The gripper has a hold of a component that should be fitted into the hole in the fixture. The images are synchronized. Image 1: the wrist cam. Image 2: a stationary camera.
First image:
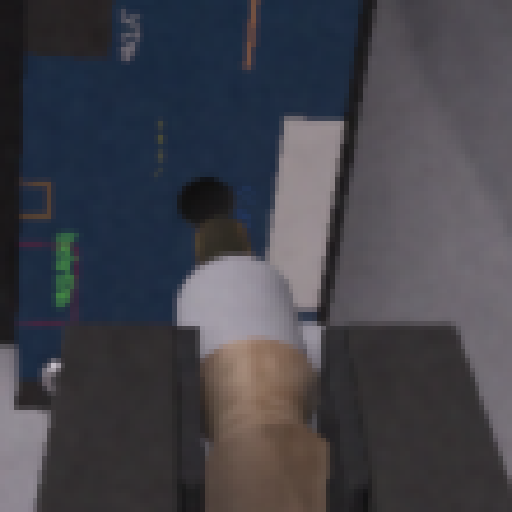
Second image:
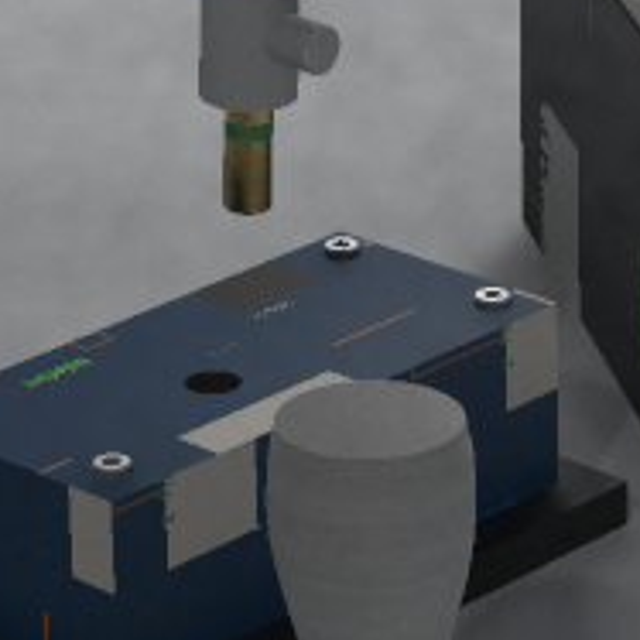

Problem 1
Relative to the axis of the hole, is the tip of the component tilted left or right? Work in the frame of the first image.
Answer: Left

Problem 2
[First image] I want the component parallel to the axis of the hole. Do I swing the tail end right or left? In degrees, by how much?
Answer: Left, 3°

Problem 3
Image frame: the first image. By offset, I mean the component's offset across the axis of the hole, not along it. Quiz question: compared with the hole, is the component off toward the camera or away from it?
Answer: Toward it

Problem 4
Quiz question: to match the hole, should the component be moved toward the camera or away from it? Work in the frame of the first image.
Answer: Away from it
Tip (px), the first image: x=221, y=239
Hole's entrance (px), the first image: x=205, y=202
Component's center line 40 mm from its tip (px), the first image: x=266, y=464
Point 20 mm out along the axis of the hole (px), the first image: x=214, y=290
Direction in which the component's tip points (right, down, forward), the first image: [-0.07, -0.55, 0.83]
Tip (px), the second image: x=247, y=206
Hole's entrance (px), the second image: x=213, y=382
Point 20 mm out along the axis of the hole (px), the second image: x=207, y=222
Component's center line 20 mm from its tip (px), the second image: x=249, y=44
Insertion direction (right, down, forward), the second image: [0.02, 0.95, 0.31]
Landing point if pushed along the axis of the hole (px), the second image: x=252, y=366
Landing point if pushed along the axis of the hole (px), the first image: x=212, y=153
